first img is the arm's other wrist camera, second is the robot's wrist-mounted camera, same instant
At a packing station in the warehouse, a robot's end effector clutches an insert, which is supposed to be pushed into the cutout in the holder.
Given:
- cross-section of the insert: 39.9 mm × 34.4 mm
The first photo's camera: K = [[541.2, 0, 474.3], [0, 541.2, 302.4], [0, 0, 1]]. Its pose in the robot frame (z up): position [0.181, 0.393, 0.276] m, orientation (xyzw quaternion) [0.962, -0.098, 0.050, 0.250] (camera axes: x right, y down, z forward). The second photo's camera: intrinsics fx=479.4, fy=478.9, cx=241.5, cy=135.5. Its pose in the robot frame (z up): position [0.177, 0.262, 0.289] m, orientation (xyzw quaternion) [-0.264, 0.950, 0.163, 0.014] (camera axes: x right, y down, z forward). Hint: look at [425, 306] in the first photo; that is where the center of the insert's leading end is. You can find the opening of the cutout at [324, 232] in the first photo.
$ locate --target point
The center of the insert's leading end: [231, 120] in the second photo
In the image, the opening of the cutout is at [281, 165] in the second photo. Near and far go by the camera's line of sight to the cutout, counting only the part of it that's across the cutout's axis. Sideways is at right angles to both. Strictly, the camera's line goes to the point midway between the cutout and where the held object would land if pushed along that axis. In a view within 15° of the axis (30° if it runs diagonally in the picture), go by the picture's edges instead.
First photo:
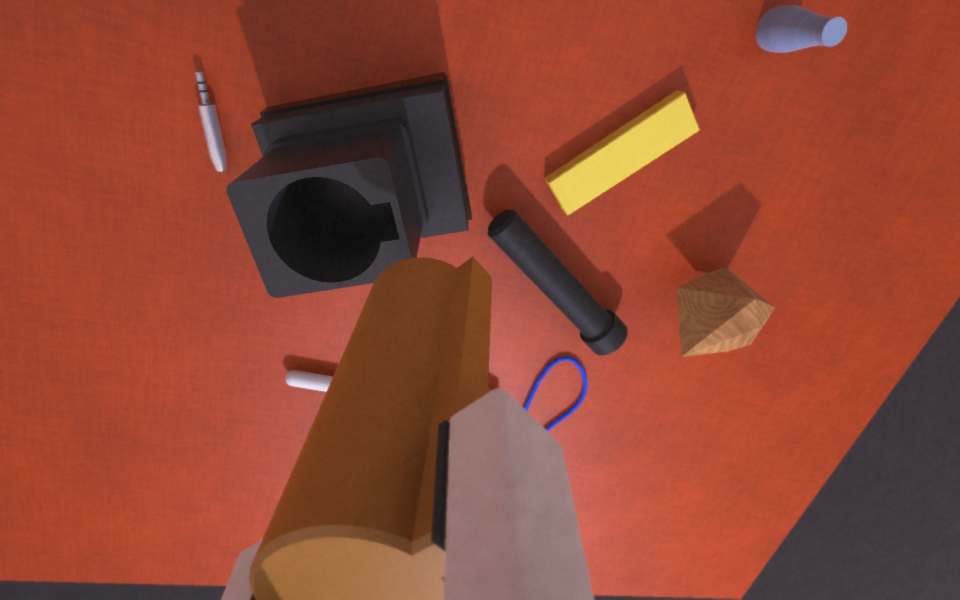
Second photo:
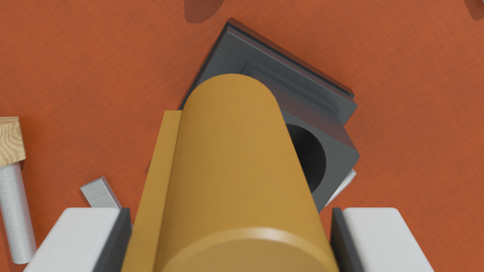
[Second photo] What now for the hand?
Tilt the insert's back end 2.9 degrees left, pivoting on its leading end. Twist it 29.9 degrees clockwise, as seen from its back end. Move the insert 18 mm right and 34 mm farther from the camera. Then push it straight in.
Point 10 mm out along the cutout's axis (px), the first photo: [317, 243]
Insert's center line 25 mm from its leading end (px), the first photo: [413, 353]
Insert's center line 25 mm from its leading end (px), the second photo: [234, 150]
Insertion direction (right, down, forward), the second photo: [0.00, -0.37, 0.93]
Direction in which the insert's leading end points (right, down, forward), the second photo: [-0.05, -0.39, 0.92]
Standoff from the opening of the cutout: 31 mm
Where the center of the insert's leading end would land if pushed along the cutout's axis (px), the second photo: [232, 94]
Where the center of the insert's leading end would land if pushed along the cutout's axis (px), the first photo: [431, 262]

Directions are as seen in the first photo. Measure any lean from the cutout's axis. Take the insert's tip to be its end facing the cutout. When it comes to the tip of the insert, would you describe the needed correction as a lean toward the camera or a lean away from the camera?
Away

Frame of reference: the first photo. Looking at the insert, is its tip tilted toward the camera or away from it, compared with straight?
toward
